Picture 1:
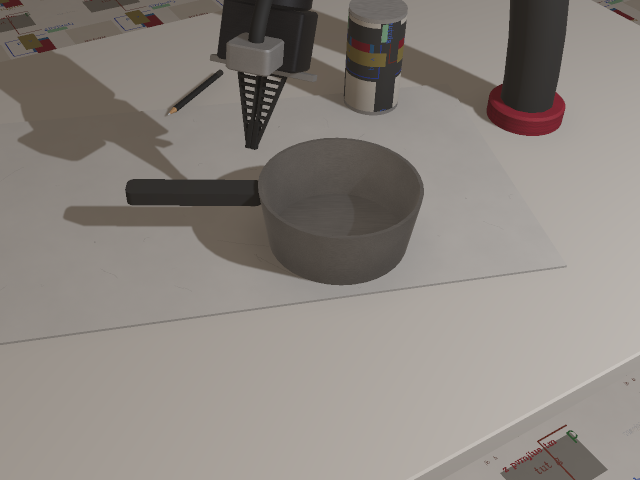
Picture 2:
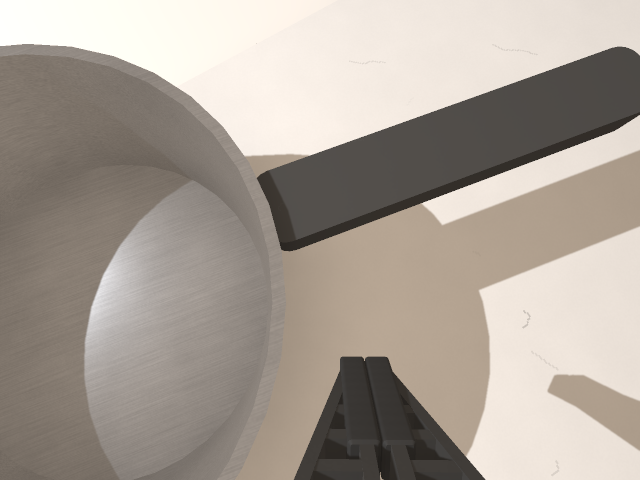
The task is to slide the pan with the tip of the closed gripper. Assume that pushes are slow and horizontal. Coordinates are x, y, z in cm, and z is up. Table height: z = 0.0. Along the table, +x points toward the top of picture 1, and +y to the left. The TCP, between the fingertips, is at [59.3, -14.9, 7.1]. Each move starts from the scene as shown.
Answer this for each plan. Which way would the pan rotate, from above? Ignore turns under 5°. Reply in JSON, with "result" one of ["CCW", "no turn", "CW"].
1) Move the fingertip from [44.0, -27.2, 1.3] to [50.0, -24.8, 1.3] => {"result": "no turn"}
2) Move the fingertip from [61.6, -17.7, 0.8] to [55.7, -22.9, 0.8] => {"result": "CW"}
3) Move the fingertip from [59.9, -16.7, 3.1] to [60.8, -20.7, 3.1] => {"result": "CW"}
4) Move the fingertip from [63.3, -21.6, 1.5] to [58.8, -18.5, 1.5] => {"result": "CCW"}
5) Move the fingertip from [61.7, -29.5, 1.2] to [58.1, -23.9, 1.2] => {"result": "CCW"}
